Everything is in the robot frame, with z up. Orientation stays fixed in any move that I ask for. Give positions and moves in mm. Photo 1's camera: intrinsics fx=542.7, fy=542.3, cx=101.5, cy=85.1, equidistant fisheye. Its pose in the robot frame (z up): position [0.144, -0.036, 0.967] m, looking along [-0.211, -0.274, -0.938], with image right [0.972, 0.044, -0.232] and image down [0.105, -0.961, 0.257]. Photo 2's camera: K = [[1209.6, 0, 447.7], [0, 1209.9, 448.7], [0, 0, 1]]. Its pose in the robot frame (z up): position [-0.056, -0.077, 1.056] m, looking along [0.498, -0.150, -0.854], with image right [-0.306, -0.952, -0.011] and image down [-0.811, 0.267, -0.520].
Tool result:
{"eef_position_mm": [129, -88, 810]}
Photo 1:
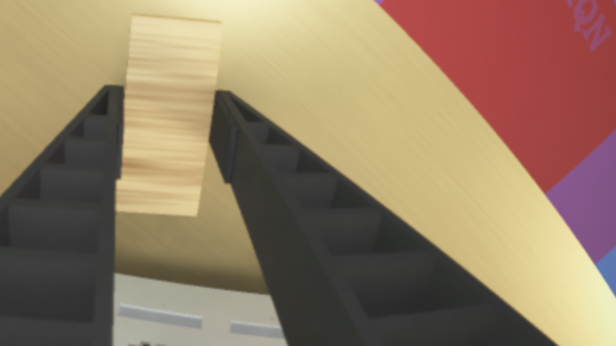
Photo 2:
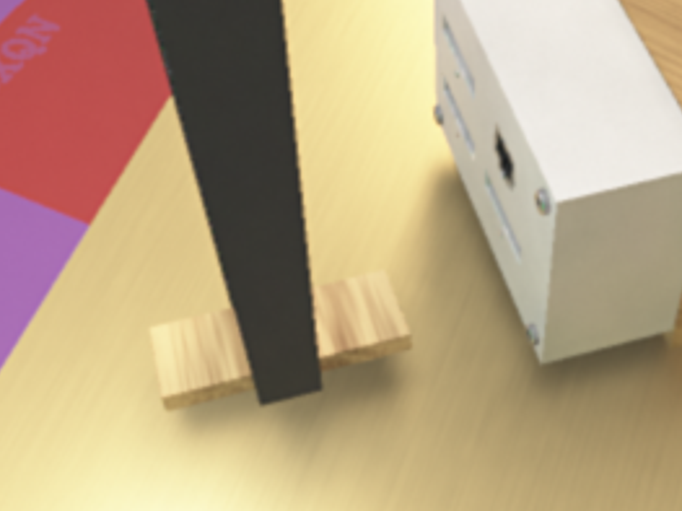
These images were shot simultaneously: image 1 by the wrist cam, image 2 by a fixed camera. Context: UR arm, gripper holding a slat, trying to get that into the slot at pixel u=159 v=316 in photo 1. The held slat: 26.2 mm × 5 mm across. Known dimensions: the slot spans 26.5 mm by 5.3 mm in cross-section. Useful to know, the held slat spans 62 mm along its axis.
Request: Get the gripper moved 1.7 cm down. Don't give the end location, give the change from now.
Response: [0, 0, -17]
